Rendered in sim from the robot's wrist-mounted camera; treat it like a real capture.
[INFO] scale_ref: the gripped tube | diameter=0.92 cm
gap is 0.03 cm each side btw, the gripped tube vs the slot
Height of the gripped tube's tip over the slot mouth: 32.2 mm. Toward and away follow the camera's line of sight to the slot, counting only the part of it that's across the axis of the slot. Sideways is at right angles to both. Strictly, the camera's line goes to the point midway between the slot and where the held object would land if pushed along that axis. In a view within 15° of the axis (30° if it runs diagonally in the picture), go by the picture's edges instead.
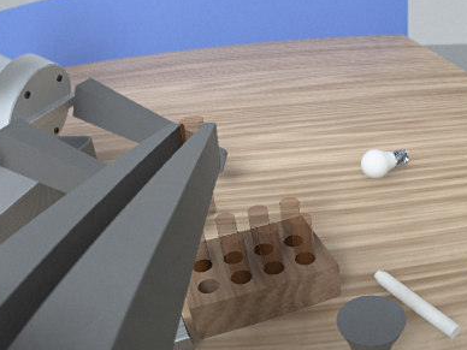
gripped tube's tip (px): (205, 212)
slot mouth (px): (208, 286)
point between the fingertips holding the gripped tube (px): (197, 142)
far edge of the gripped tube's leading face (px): (204, 207)
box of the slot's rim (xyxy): [197, 278, 219, 293]
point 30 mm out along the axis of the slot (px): (193, 230)
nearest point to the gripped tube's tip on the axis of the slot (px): (191, 226)
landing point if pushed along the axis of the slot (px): (220, 271)
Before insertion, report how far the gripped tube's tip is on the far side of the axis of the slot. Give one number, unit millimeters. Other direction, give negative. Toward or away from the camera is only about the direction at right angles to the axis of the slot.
8.3
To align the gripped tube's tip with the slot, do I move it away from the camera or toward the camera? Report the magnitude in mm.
toward, 8.3 mm
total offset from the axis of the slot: 10.8 mm
